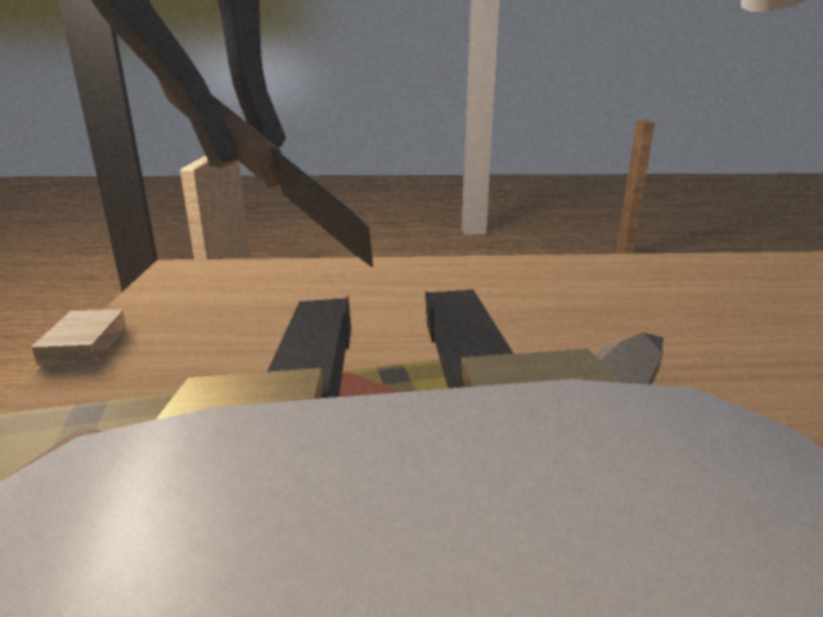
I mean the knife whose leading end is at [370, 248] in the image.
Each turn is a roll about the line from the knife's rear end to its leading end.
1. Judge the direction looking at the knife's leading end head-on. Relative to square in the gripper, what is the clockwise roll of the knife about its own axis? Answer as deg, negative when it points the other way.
-13
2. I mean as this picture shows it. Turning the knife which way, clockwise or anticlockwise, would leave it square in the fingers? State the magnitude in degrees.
13° clockwise
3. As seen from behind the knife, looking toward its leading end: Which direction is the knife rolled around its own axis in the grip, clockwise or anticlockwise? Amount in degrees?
13° clockwise
